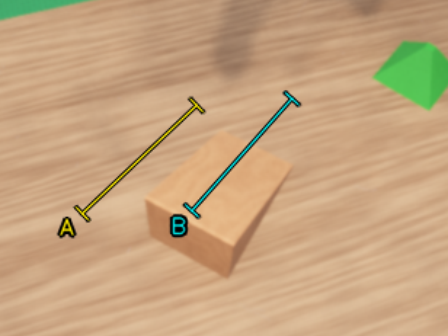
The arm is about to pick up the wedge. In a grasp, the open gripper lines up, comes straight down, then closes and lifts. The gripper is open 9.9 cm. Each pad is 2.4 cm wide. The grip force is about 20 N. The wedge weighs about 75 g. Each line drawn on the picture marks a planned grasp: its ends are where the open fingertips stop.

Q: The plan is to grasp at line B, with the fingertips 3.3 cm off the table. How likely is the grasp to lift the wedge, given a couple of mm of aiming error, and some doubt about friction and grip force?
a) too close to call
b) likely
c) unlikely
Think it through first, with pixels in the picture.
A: Open fingertips: (191, 210) and (291, 98)
Way in: a finger hits the wedge at (194, 220).
Answer: c
